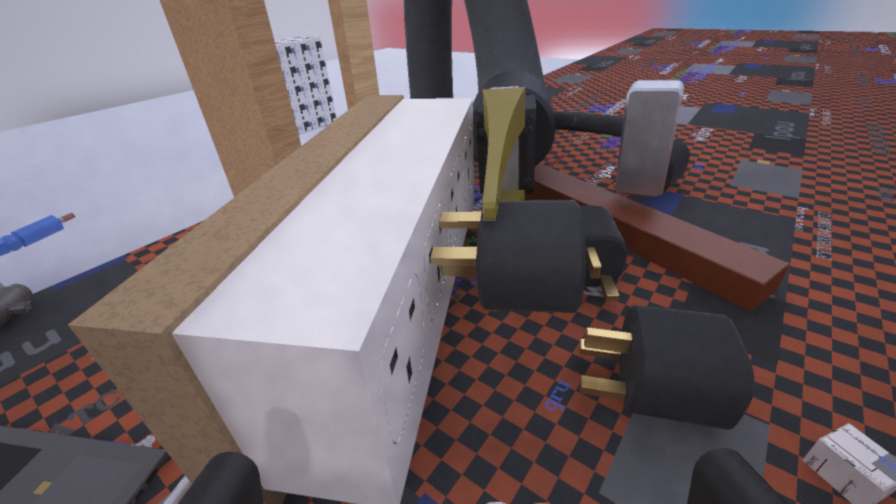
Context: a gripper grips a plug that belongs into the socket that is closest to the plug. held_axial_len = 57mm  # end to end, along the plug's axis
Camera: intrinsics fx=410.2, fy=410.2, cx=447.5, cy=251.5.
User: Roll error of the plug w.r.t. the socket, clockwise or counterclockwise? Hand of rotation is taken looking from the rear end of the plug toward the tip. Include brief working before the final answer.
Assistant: Across its tip, its midline runs from (435, 233) to (442, 272)
Matched to the socket, that would run from (436, 230) to (442, 275)
So it's rolled about 10° counterclockwise
Final answer: Counterclockwise

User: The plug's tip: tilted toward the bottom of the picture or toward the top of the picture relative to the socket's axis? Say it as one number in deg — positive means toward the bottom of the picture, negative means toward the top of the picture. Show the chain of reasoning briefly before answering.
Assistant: Tip at (439, 254)
50 mm back along its center line: (561, 255)
If it were straight, that would be at (560, 260)
The difference has a component of 4.7 px toward the top of the picture
At about 2.48 px/mm, that's 4.7 / 2.48 = 1.9 mm
Its rear end leans asin(1.9 / 50) = 2° that way, so its tip points toward the bottom of the picture
Final answer: 2

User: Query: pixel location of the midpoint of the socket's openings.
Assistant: (437, 258)

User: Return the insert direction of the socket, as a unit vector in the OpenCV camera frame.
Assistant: [-0.99, -0.05, 0.16]

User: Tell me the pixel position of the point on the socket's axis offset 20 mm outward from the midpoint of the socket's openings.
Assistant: (484, 261)

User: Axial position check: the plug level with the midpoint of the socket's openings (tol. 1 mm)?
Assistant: Yes

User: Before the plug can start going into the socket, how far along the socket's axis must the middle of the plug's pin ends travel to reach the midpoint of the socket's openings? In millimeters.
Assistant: 0.8 mm

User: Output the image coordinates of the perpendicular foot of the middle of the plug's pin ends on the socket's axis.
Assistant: (439, 258)

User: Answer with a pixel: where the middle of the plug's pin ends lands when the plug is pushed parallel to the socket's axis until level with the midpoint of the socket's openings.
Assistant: (437, 254)
